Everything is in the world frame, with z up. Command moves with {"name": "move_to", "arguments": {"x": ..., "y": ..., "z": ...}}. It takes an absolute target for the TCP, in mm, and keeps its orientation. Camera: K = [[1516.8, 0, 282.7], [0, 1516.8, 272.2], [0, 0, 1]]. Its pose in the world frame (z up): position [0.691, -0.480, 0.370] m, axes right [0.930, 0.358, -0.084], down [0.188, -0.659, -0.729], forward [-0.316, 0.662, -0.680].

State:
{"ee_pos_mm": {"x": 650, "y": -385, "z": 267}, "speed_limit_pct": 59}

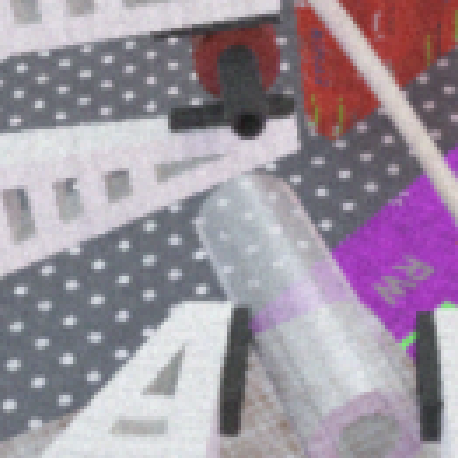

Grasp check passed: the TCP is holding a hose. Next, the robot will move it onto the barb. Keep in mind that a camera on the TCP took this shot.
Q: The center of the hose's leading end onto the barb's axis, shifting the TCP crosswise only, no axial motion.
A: {"name": "move_to", "arguments": {"x": 652, "y": -384, "z": 267}}

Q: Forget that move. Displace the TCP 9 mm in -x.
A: {"name": "move_to", "arguments": {"x": 641, "y": -385, "z": 267}}
